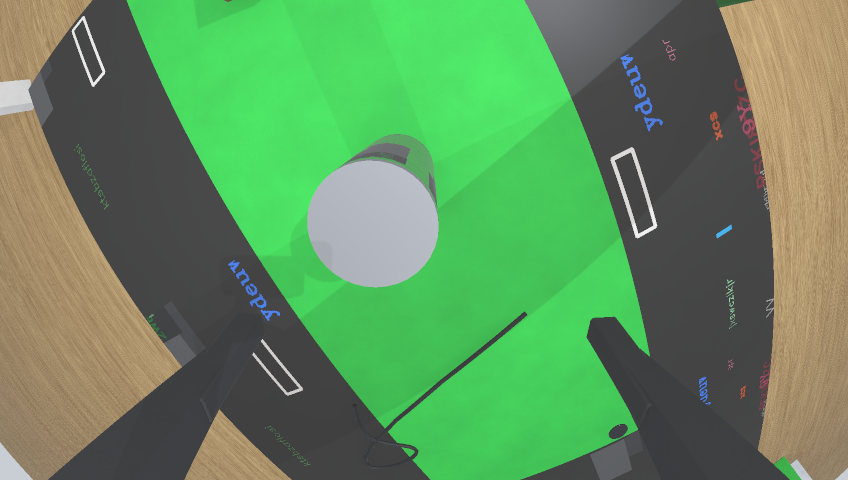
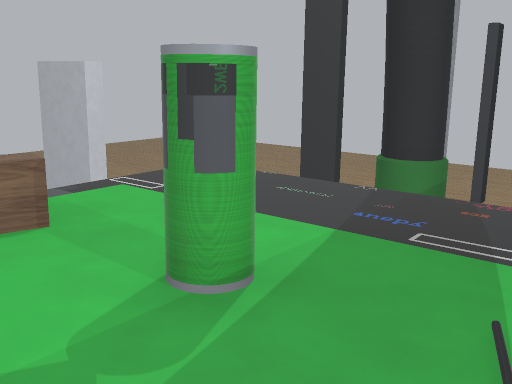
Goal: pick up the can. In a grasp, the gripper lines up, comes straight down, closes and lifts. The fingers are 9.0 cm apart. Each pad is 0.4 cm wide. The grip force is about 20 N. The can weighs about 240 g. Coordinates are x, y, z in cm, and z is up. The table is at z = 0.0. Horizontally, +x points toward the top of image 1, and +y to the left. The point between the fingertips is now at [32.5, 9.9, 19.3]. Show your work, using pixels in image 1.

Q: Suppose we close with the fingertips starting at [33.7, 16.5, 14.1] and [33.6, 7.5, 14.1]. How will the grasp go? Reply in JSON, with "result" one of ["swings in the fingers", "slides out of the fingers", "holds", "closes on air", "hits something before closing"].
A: Open fingertips: [260, 226] and [490, 228]
Their height above the table: 14.1 cm
Way in: clear.
Between the pads: nothing. They close 0.7 cm short of it.
Answer: {"result": "closes on air"}
